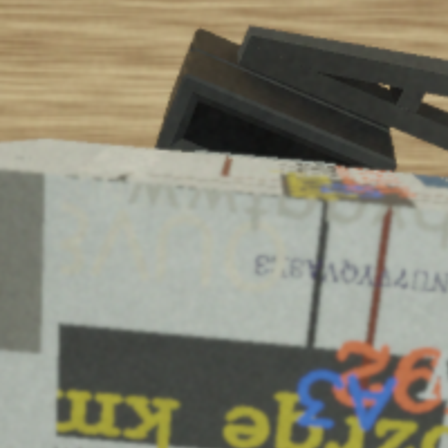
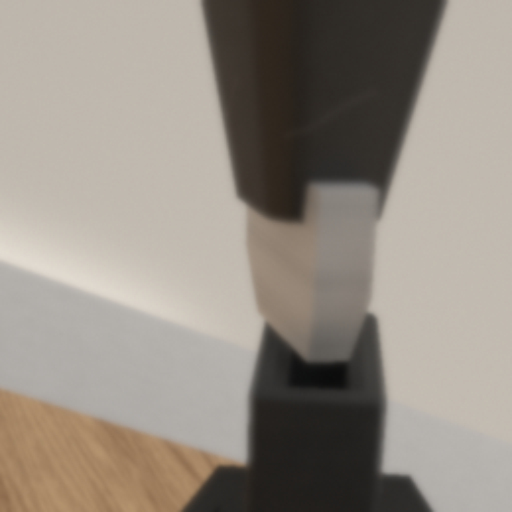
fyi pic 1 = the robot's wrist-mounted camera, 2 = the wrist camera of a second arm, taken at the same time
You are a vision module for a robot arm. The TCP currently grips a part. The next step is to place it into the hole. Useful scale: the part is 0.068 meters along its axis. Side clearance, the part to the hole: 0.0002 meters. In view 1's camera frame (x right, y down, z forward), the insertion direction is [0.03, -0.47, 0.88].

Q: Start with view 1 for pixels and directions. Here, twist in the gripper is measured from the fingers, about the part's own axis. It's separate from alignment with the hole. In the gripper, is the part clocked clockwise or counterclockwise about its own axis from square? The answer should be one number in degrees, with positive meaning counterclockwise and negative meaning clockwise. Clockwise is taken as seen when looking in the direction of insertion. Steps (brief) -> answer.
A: Across its tip, its midline runs from (196, 164) to (331, 177)
Square in the fingers, that would run from (196, 168) to (331, 173)
So it's rolled about 3° clockwise
Final answer: -3
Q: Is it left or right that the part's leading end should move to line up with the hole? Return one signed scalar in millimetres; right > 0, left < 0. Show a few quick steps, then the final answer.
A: Tip at (263, 170), hole at (275, 158)
Gap along the axis ≈ 0.8 mm
Pushed straight in, it lands at (264, 168)
Its miss has a component of 11.1 px left
Scale that way ≈ 8.57 px/mm
Offset = 11.1 / 8.57 = 1.3 mm
Final answer: 1.3
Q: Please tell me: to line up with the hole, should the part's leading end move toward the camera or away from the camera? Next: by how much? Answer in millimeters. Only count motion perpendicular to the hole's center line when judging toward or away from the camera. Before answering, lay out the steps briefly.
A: View 1: tip at (263, 170), hole at (275, 158)
View 2: tip at (300, 334), hole at (320, 347)
Let g be the gap along the axis, d the offset away from view 1's camera, and s the offset to the right in view 1
s ≈ -1.3 mm
In view 1 it looks 1.5 mm out along the axis: 0.31 g + 0.95 d + 0.01 s = 1.5
In view 2 it looks 0.9 mm out along the axis: 0.97 g - 0.09 d - 0.24 s = 0.9
Solving: g = 0.7 mm, d = 1.4 mm
Final answer: toward, 1.4 mm
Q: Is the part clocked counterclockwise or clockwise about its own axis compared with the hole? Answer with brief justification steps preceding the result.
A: Across its tip, its midline runs from (196, 164) to (331, 177)
Matched to the hole, that would run from (201, 145) to (325, 196)
So it's rolled about 18° counterclockwise
Final answer: counterclockwise
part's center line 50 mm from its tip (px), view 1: (250, 356)
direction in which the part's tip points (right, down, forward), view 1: [0.03, -0.47, 0.88]
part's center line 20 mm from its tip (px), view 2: (312, 76)
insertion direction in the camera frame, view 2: [-0.05, 0.91, 0.42]
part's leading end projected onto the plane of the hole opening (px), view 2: (299, 343)
